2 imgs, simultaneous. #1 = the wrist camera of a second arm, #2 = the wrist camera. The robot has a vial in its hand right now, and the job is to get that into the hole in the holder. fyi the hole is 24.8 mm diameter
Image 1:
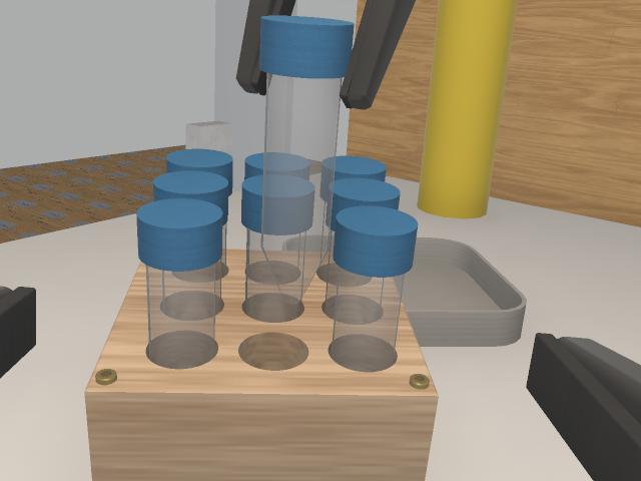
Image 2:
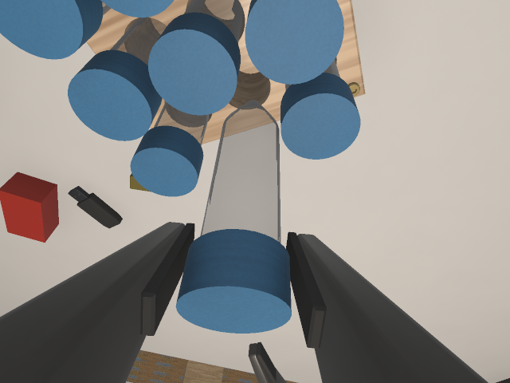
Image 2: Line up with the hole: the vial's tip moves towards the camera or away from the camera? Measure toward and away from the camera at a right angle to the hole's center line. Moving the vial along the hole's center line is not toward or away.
Away
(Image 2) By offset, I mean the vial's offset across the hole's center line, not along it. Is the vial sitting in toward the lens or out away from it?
in
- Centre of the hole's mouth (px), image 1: x=273, y=350
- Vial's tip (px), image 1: x=291, y=300
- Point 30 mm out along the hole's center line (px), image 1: x=277, y=273
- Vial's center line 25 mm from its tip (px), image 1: x=295, y=232
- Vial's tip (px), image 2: x=253, y=105
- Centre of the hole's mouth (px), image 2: x=245, y=87
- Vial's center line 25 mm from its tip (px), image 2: x=250, y=140
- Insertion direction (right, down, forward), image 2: [0.04, -0.73, 0.68]
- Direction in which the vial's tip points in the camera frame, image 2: [0.04, -0.73, 0.68]
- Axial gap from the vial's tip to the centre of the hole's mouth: 20.0 mm
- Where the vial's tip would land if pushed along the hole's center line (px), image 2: x=255, y=83
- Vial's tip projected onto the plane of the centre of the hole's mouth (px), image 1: x=289, y=350
